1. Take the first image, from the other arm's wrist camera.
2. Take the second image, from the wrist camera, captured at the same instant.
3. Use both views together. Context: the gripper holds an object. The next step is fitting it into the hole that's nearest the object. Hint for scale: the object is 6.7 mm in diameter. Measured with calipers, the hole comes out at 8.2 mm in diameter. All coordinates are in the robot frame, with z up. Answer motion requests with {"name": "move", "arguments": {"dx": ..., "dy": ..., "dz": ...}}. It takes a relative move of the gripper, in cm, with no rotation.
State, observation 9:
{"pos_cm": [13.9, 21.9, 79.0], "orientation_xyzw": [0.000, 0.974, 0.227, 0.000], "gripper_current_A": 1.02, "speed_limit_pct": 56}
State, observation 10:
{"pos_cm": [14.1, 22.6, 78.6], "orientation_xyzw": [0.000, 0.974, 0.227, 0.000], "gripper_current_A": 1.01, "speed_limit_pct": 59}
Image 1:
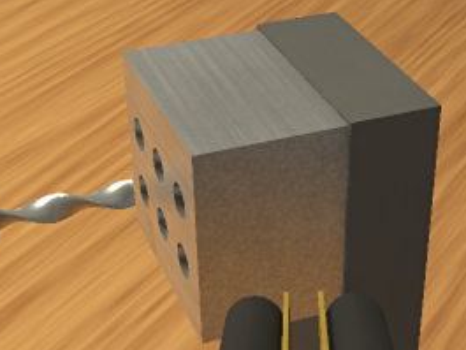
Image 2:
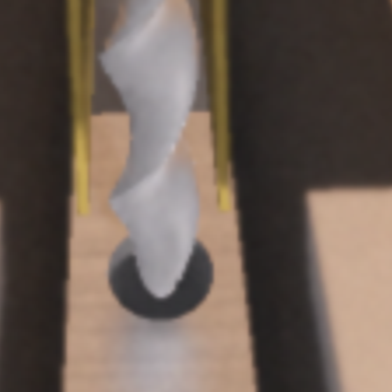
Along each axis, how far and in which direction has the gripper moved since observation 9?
[0.2, 0.7, -0.4]

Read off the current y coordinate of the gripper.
22.6 cm

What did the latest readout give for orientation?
[0.000, 0.974, 0.227, 0.000]
